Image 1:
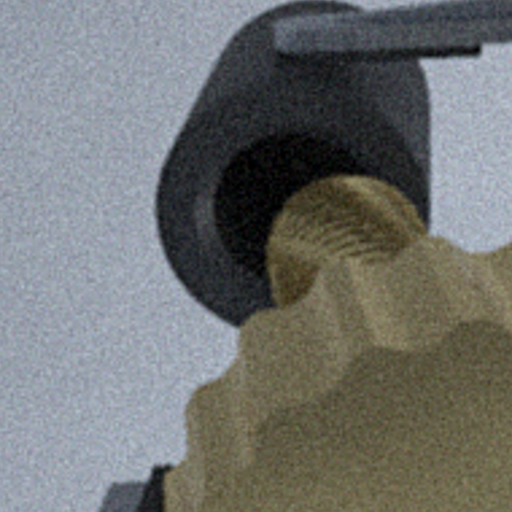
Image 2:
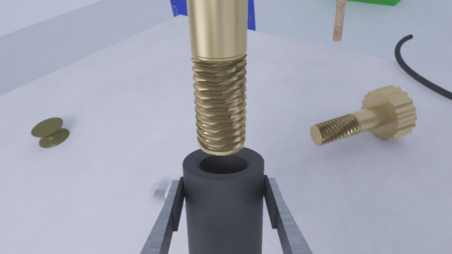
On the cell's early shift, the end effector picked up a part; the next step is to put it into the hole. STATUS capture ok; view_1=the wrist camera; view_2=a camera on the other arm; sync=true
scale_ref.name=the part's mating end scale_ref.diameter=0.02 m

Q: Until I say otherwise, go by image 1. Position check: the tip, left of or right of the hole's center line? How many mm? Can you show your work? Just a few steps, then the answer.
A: Tip at (345, 247), hole at (293, 215)
Gap along the axis ≈ 11.5 mm
Pushed straight in, it lands at (349, 217)
Its miss has a component of 55.3 px right
Scale that way ≈ 7.65 px/mm
Offset = 55.3 / 7.65 = 7.2 mm
=> 7.2 mm right
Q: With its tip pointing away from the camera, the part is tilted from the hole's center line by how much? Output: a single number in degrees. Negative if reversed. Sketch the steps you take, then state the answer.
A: Tip at (345, 247)
50 mm back along its center line: (414, 424)
If it were straight, that would be at (318, 431)
The difference has a component of 20.0 px toward the camera
At about 9.5 px/mm, that's 20.0 / 9.5 = 2.1 mm
Its rear end leans asin(2.1 / 50) = 2° that way, so its tip points away from the camera
=> 2
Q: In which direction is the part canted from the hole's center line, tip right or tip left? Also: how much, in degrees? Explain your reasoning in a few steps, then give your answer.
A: Tip at (345, 247)
50 mm back along its center line: (414, 424)
If it were straight, that would be at (318, 431)
The difference has a component of 92.8 px right
At about 10.5 px/mm, that's 92.8 / 10.5 = 8.8 mm
Its rear end leans asin(8.8 / 50) = 10° that way, so its tip points left
=> 10° left
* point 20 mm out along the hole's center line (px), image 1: (279, 271)
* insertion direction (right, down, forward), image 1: [-0.03, -0.32, 0.95]
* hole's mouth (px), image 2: (223, 160)
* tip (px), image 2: (221, 142)
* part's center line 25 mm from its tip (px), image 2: (219, 85)
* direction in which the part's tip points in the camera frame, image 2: [0.02, 0.87, 0.50]
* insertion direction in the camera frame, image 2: [0.02, 0.94, 0.33]
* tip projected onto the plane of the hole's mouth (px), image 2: (222, 167)
